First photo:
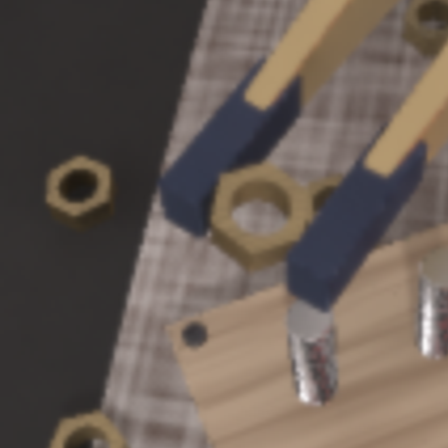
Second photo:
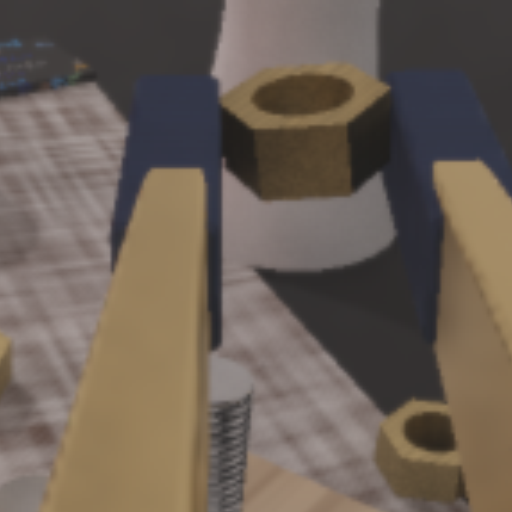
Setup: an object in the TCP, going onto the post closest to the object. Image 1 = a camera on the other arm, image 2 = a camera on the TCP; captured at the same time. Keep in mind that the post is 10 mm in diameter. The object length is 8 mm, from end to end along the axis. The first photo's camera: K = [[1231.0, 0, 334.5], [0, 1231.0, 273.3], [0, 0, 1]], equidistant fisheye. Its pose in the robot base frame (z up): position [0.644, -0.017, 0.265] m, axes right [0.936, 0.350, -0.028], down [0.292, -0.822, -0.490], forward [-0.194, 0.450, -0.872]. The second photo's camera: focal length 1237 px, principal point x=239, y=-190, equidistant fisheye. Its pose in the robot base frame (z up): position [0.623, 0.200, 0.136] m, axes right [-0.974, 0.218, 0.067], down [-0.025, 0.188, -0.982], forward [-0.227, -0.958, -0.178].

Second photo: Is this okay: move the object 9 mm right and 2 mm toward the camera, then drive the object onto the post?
No. That move goes the wrong way. Tilt the object's tail end 10 deg right, pivoting on its leading end. Shift the object 9 mm left and 2 mm toward the camera. Then slide it straight on.
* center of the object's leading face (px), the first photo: x=258, y=228
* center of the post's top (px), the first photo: x=309, y=317
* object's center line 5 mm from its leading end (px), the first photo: x=259, y=215
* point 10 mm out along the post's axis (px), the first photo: x=307, y=293
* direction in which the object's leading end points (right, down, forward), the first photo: [-0.12, 0.41, 0.91]
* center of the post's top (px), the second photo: x=212, y=378
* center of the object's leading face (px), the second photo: x=309, y=165
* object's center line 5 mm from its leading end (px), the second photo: x=305, y=123
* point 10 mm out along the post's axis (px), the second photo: x=217, y=309
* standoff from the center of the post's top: 28 mm
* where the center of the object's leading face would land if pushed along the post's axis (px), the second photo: x=287, y=375
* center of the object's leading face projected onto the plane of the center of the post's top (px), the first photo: x=269, y=301
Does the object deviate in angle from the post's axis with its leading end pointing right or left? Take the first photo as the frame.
left
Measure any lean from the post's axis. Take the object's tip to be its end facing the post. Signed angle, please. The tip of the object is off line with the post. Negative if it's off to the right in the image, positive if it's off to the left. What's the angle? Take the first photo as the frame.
7°
